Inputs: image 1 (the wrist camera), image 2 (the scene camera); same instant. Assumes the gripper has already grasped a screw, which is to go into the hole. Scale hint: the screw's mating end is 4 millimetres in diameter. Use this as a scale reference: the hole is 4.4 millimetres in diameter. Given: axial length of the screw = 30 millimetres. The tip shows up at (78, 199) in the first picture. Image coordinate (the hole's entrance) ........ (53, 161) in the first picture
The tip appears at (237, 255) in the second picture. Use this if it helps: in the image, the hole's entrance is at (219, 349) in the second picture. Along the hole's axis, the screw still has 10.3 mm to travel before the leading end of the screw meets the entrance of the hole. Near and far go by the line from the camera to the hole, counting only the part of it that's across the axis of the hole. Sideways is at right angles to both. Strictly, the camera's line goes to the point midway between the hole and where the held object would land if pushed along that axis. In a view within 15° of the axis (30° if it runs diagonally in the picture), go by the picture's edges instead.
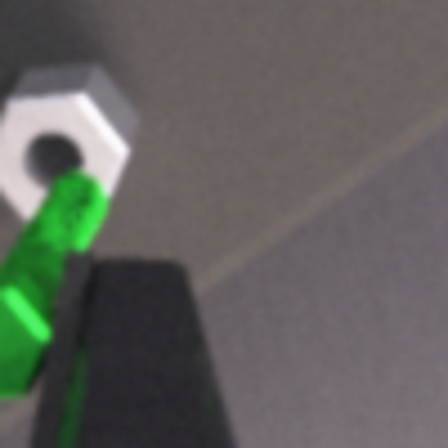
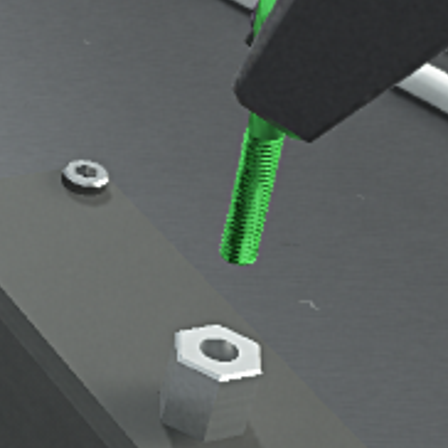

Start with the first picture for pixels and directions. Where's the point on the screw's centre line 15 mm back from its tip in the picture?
(38, 265)
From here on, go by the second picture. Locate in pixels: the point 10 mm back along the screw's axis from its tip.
(255, 177)
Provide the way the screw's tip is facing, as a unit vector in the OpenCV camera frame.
[-0.05, 0.77, 0.63]
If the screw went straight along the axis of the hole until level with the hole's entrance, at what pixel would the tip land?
(216, 332)
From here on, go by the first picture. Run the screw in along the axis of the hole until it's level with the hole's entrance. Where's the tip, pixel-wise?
(97, 154)
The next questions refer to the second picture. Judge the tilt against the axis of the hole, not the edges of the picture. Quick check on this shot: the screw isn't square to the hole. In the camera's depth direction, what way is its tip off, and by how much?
Away from the camera, 2°
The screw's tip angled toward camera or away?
away
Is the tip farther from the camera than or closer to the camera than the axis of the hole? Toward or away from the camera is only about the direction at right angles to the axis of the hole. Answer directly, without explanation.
Farther
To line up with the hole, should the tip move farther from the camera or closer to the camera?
Closer
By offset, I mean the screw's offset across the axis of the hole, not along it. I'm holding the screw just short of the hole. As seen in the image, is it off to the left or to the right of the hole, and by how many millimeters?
To the left, 0.8 mm
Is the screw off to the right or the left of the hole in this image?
The left
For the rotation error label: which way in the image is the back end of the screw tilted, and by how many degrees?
Left, 2°
